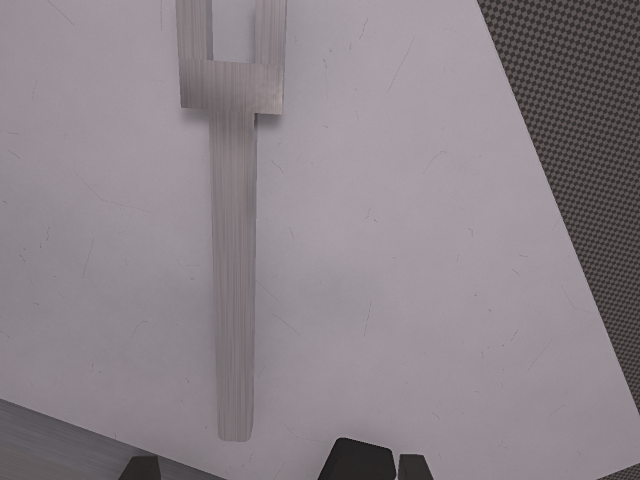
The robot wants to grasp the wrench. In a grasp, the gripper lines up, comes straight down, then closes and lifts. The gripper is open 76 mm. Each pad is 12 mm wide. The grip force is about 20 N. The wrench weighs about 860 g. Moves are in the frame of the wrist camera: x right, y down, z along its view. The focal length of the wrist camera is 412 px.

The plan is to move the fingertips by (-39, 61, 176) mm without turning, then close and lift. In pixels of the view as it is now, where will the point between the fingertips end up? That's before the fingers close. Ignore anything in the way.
(251, 418)

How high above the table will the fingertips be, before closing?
3 mm

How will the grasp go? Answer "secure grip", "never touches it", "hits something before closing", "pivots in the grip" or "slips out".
pivots in the grip

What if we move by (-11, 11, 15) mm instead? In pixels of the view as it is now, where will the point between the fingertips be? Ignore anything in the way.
(252, 473)

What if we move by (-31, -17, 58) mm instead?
(224, 359)
